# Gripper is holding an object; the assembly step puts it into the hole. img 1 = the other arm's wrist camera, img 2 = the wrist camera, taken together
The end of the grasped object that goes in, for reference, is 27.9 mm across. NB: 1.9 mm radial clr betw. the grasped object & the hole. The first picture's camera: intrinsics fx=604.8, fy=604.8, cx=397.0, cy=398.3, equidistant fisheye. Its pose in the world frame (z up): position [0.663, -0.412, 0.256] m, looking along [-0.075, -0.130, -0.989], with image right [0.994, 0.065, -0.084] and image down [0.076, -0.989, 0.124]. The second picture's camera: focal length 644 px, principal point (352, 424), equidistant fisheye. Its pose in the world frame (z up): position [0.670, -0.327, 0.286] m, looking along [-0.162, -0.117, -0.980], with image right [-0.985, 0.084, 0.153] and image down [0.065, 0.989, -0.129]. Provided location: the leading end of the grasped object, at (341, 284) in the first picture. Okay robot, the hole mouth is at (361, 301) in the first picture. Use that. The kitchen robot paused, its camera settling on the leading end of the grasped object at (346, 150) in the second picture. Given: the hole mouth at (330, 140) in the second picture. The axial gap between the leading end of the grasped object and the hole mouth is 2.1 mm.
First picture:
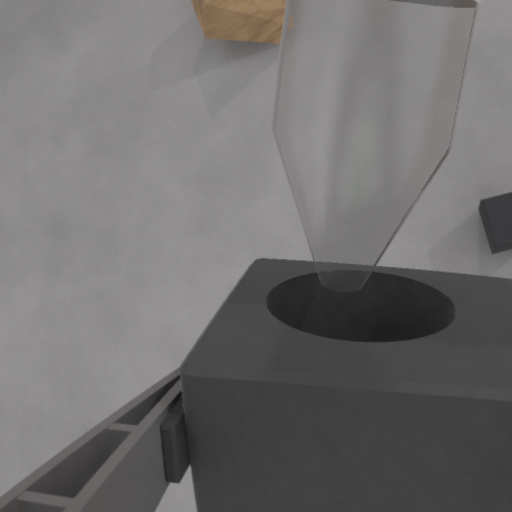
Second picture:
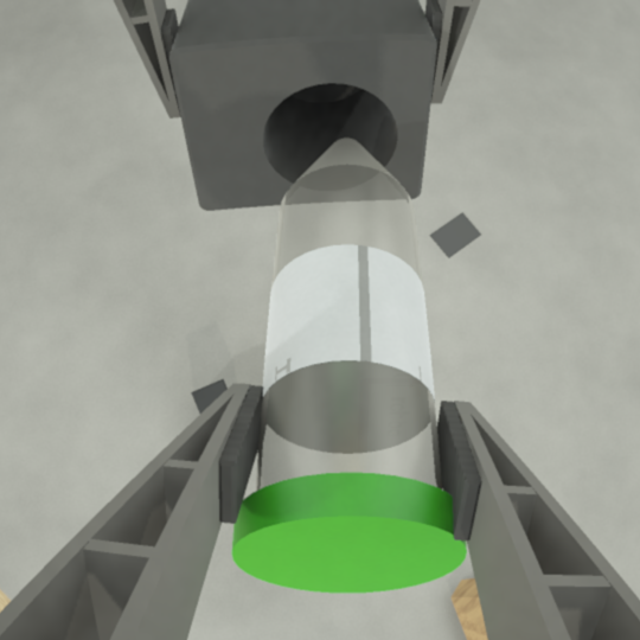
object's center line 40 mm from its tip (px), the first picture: (376, 42)
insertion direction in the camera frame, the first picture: [-0.09, 0.86, 0.51]
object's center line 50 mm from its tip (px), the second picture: (347, 307)
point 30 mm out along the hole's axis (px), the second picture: (338, 223)
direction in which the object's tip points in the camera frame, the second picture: [-0.01, -0.86, 0.52]
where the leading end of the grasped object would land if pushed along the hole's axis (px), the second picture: (345, 145)
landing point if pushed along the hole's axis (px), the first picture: (340, 295)

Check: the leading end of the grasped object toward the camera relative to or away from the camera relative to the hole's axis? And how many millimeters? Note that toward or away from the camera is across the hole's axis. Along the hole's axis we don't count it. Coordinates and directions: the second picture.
away, 2 mm

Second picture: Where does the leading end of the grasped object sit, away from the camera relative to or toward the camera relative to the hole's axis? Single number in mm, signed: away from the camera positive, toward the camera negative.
+2

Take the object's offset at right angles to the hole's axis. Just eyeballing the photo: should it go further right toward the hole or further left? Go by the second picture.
It should go further left.

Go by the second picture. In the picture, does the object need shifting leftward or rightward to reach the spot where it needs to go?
It needs shifting leftward.

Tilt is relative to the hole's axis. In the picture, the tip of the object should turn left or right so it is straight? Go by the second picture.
left

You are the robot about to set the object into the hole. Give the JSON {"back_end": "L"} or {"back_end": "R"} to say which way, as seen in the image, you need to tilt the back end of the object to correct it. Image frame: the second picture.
{"back_end": "R"}

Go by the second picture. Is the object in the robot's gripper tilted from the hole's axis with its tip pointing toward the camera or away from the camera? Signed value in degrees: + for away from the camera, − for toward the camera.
+1

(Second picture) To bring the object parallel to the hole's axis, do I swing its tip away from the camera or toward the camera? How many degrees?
toward, 1°
